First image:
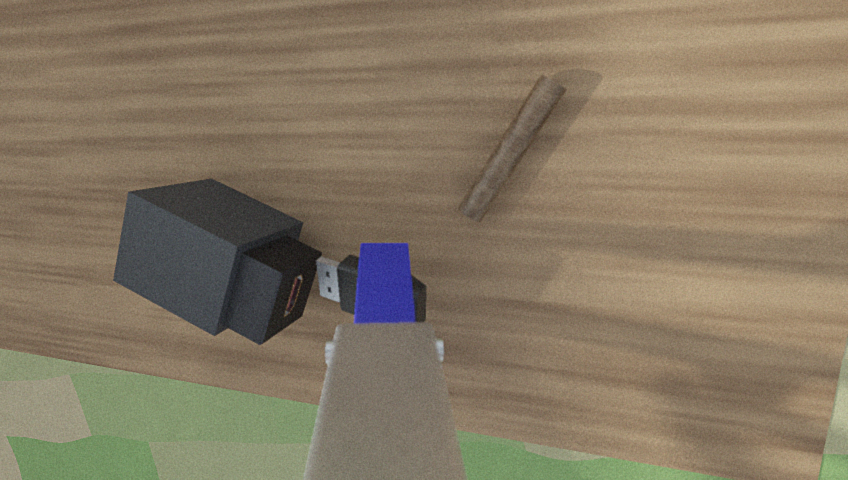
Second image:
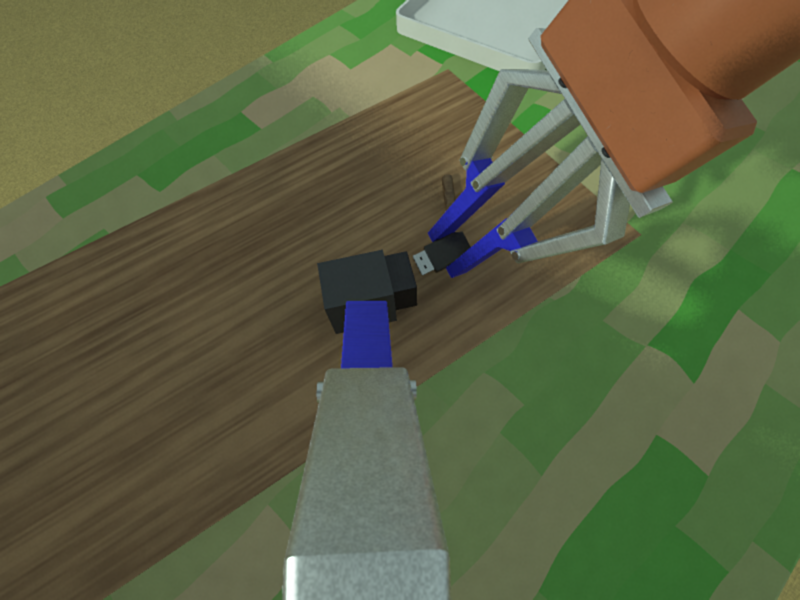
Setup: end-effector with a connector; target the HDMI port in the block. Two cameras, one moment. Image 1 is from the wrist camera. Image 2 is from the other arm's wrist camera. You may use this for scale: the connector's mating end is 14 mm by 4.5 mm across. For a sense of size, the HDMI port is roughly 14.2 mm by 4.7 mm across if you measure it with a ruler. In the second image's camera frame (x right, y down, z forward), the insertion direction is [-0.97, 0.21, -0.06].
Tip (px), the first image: [321, 274]
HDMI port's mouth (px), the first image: [293, 294]
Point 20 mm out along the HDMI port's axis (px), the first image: [346, 321]
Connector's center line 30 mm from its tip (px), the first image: [402, 302]
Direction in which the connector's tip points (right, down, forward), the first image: [-0.89, -0.26, 0.37]
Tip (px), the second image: [417, 266]
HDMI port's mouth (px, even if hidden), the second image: [412, 277]
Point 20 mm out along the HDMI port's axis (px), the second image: [442, 270]
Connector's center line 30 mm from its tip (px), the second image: [458, 246]
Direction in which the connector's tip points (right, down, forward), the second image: [-0.90, 0.44, -0.03]
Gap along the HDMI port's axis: 5.7 mm
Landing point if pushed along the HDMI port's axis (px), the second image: [408, 268]
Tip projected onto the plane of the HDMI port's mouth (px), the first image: [307, 267]
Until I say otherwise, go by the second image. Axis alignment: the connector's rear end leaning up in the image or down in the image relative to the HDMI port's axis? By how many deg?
Up, 14°
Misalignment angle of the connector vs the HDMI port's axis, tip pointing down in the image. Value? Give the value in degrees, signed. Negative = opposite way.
+14
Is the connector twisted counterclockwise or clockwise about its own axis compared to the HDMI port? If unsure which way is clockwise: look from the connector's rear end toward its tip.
Counterclockwise
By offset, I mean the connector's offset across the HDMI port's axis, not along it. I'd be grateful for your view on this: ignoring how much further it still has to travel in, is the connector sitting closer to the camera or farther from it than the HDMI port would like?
farther
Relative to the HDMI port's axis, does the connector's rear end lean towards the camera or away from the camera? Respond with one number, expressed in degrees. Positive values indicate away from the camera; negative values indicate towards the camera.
-1
